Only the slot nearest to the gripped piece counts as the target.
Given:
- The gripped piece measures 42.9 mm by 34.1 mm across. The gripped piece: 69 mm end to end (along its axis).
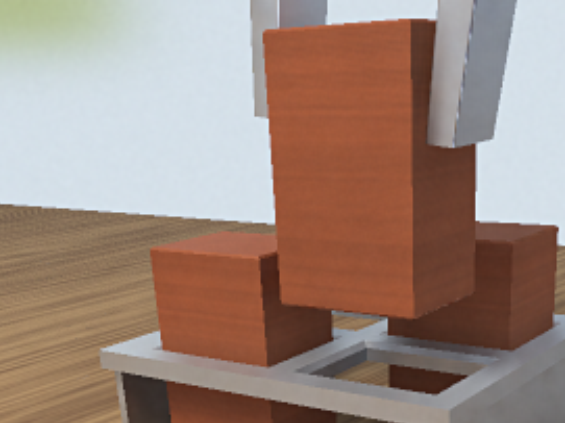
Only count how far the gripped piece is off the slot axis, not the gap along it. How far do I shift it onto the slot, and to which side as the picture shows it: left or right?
4.9 mm to the right

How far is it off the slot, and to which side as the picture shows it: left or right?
4.9 mm to the left

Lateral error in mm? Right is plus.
-4.9 mm
